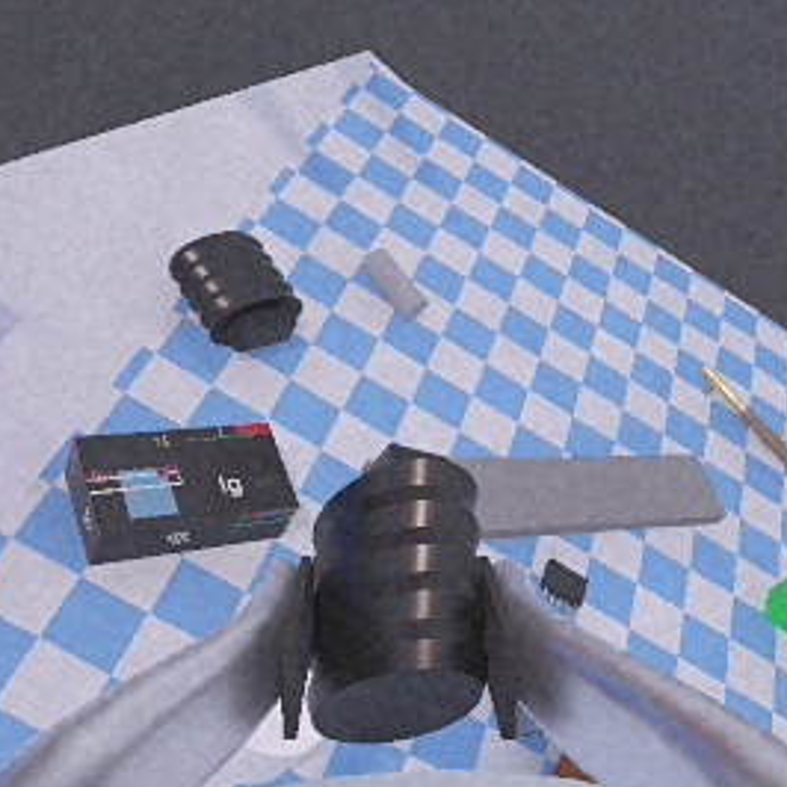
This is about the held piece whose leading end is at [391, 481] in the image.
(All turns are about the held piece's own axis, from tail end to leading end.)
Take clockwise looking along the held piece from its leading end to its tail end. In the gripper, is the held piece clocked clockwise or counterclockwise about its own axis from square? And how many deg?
24 degrees counterclockwise
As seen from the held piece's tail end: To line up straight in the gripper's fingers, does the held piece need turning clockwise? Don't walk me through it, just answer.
no
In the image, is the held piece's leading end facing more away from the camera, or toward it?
away
